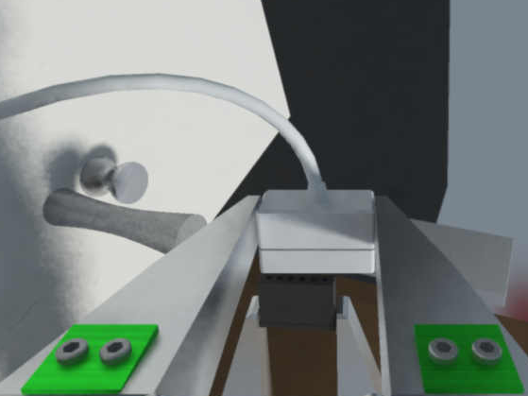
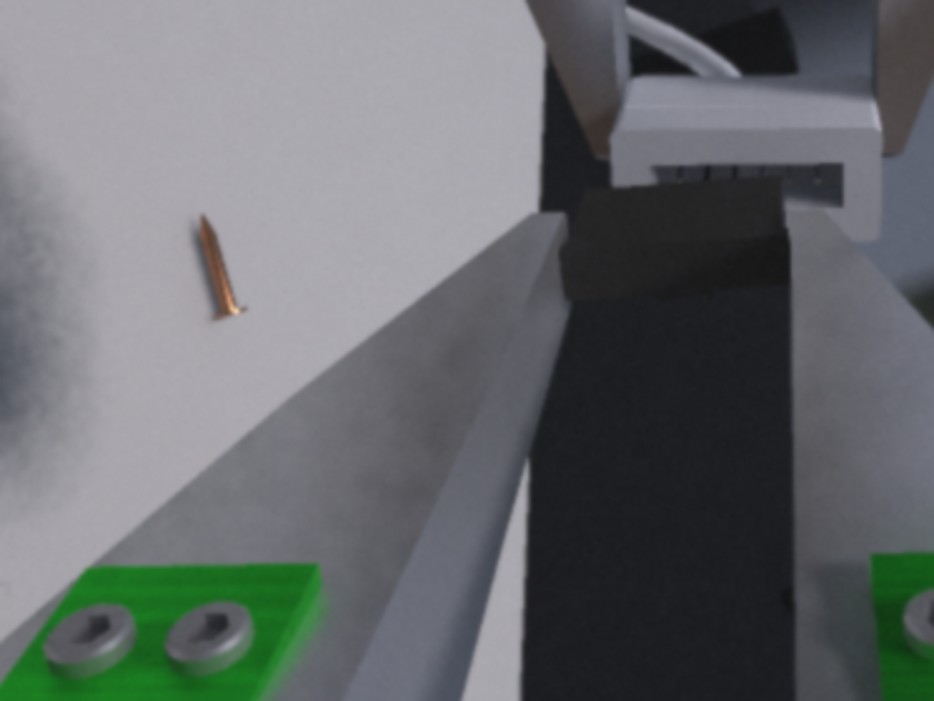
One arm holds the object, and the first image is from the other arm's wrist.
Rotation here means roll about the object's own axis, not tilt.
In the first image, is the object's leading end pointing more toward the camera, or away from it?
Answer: toward

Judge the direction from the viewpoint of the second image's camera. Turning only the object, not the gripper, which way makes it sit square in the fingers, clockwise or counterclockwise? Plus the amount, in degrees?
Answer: 3.9 degrees clockwise

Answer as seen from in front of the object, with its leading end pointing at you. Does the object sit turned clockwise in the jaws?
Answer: yes

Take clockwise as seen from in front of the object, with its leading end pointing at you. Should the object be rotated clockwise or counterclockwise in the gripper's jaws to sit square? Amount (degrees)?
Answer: 3.9 degrees counterclockwise

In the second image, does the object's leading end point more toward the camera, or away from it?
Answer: away

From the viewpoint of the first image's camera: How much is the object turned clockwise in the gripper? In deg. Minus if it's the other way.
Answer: 3.9
